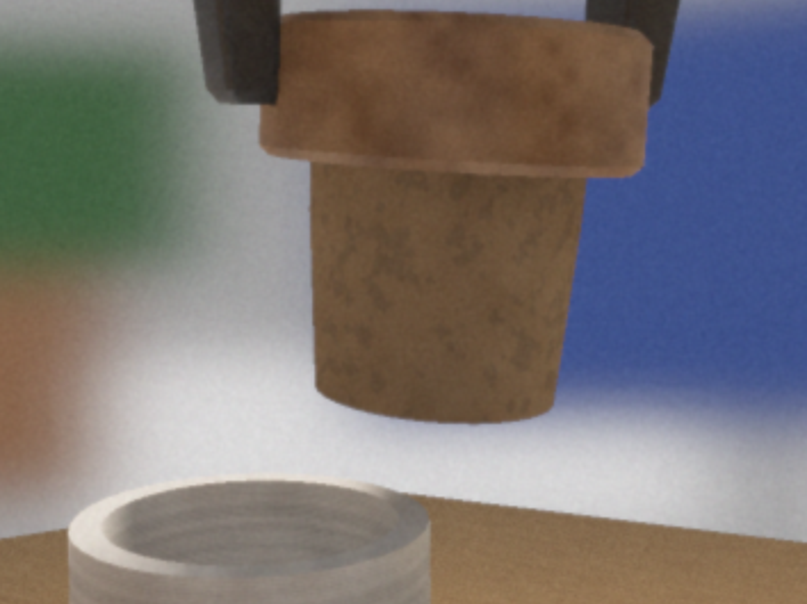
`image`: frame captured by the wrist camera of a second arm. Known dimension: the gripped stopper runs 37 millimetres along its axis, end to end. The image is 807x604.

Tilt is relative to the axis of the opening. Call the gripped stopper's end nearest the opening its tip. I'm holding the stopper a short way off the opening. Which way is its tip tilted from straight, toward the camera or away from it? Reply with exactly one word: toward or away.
away
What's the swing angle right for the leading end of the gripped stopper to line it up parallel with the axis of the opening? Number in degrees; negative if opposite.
4.1
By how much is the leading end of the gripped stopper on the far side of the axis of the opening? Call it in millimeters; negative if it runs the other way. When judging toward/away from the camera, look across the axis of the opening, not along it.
8.5
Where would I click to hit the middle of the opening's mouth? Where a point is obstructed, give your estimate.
(250, 517)
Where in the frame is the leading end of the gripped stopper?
(432, 391)
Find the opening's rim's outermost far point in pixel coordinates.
(261, 479)
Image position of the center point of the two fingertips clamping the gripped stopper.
(444, 107)
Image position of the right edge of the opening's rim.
(397, 515)
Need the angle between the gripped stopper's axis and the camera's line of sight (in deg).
76.4°
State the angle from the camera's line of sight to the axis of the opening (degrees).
74.1°
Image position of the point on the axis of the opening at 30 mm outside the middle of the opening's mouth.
(245, 200)
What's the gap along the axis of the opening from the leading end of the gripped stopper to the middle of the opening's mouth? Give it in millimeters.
10.2 mm
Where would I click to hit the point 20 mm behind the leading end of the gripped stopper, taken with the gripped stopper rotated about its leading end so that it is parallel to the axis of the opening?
(429, 195)
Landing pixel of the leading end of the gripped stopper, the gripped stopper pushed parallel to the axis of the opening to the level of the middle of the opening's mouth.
(434, 491)
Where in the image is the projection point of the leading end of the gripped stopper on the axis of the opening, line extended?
(248, 409)
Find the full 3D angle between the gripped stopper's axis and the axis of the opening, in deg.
5.7°
